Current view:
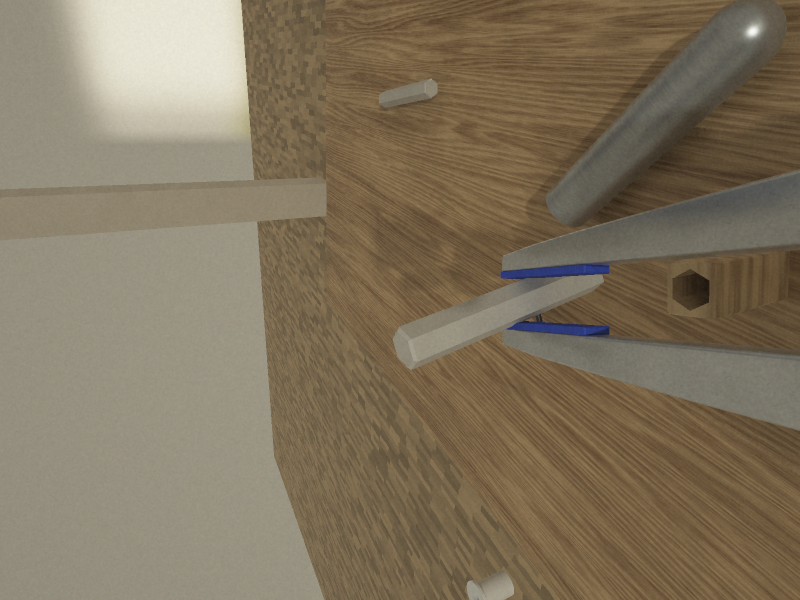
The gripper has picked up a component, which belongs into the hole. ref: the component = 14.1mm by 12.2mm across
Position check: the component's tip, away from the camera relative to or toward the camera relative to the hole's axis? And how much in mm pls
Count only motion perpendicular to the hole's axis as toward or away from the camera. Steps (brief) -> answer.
Tip at [590, 272], hole at [690, 290]
Gap along the axis ≈ 17.1 mm
Pushed straight in, it lands at [620, 267]
Its miss has a component of 62.2 px away from the camera
Scale that way ≈ 2.47 px/mm
Offset = 62.2 / 2.47 = 25.2 mm
So: Away, 25.2 mm
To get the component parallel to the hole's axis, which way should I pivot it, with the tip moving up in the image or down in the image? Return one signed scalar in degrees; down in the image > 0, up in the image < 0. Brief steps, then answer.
Tip at [590, 272]
50 mm back along its center line: [489, 313]
If it were straight, that would be at [484, 291]
The difference has a component of 23.2 px down in the image
At about 2.97 px/mm, that's 23.2 / 2.97 = 7.8 mm
Its back end leans asin(7.8 / 50) = 9° that way, so its tip points up in the image
So: +9
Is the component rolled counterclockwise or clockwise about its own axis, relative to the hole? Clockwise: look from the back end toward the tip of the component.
Counterclockwise
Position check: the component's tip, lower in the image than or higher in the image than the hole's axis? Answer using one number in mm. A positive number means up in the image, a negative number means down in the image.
+13.1
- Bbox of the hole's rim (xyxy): [672, 270, 709, 309]
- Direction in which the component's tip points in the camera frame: [0.85, -0.30, 0.43]
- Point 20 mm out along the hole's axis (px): [652, 298]
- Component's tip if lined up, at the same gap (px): [658, 297]
